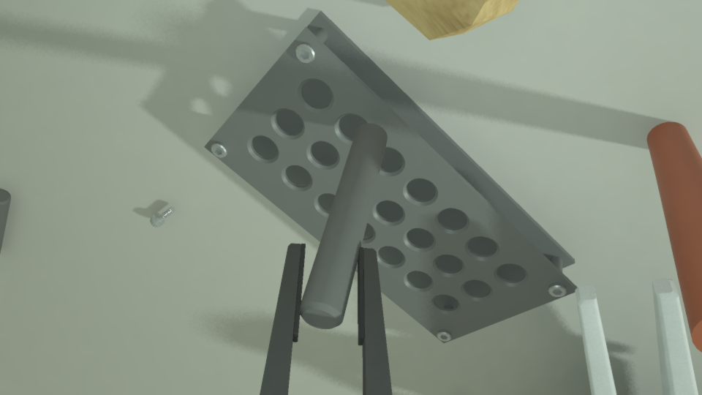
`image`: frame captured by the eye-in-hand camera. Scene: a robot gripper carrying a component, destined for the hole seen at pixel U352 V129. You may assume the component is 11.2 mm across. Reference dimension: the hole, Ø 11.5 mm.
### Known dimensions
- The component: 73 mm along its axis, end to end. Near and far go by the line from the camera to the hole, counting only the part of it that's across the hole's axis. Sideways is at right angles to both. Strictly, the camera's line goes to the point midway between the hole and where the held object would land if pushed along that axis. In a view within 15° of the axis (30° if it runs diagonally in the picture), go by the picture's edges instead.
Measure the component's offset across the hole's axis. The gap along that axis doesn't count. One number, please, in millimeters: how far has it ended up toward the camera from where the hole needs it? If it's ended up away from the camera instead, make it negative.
+7.6 mm
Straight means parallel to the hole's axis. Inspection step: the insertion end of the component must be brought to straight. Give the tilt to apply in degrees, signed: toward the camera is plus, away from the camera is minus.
-4°
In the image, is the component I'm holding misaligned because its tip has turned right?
No
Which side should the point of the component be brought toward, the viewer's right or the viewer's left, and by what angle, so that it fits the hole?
The viewer's right, 6°
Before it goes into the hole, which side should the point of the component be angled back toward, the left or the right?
It should be angled back toward the right.
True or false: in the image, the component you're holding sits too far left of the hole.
False
